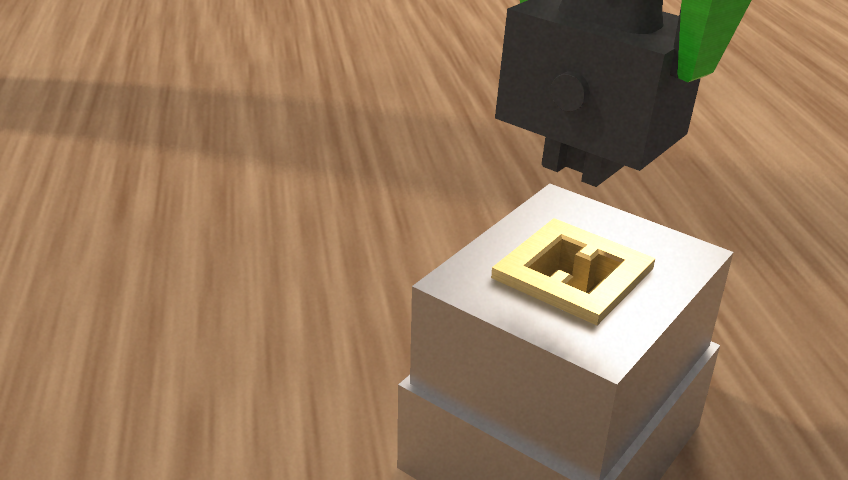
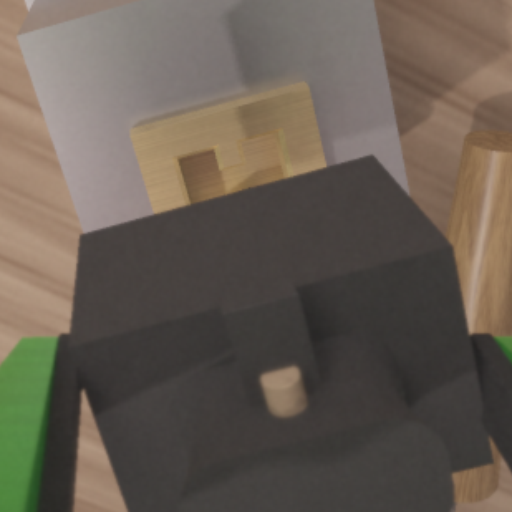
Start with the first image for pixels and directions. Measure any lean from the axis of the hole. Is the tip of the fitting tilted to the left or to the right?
The tip is tilted to the left.
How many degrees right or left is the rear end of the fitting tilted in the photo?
2° right.
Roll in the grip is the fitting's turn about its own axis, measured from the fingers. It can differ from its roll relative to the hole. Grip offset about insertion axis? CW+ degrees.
-16°
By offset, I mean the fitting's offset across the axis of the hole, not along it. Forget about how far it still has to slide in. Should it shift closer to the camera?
Yes
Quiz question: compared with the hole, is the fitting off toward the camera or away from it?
Away from it
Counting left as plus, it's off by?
1 mm
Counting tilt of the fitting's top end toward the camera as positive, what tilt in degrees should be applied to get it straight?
2°
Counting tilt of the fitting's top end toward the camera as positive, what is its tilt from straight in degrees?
-2°
